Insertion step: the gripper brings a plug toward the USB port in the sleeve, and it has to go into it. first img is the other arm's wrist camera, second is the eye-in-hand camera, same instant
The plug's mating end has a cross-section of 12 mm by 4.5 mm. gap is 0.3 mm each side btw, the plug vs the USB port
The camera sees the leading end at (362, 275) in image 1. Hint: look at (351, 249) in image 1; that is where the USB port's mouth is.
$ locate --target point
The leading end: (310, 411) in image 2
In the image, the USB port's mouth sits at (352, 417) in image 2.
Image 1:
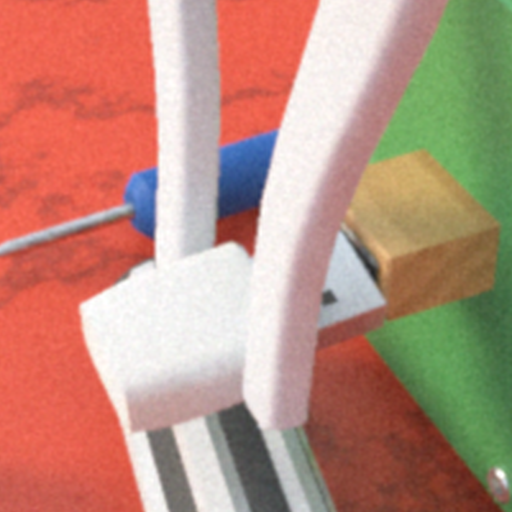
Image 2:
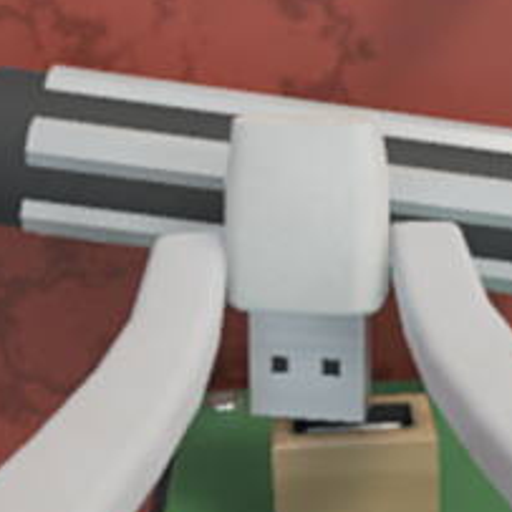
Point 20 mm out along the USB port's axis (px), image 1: (190, 298)
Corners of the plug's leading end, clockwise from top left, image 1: (339, 224), (388, 303), (385, 327), (338, 249)
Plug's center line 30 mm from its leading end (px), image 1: (112, 366)
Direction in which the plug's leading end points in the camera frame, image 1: [0.92, -0.33, 0.19]
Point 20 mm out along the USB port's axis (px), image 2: (346, 235)
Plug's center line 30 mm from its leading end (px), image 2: (307, 126)
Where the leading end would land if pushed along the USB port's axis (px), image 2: (310, 418)
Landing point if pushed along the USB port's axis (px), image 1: (369, 273)

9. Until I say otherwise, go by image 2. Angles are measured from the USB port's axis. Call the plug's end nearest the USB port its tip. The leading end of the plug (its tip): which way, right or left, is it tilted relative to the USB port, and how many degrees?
Left, 2°

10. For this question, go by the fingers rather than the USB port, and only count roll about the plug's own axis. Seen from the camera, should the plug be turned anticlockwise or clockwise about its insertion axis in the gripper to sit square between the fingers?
Anticlockwise

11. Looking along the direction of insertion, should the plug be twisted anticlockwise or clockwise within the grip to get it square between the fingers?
anticlockwise

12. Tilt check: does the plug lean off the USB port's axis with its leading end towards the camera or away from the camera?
Towards

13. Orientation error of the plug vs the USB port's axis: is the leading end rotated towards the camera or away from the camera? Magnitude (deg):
Towards, 6°

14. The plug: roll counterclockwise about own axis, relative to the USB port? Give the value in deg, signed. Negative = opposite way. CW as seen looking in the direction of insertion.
-13

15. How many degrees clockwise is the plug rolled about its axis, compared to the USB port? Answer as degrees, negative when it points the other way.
13

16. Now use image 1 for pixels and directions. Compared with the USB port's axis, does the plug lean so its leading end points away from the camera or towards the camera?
Towards

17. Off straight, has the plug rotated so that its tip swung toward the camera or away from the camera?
Toward the camera
